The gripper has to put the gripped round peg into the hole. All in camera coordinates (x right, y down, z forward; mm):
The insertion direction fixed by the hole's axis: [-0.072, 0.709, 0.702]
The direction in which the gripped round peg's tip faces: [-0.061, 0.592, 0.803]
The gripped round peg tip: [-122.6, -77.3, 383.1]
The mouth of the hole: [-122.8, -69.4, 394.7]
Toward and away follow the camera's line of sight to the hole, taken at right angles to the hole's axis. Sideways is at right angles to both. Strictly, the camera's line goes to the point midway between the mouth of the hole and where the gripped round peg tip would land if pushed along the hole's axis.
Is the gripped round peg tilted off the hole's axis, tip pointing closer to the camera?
No
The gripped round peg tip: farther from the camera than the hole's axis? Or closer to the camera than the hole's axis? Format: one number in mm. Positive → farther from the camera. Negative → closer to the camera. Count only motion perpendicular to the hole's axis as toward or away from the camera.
-2.3
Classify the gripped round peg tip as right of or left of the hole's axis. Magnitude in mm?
Left, 1.6 mm
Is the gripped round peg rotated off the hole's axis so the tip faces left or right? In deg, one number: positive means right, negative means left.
+3
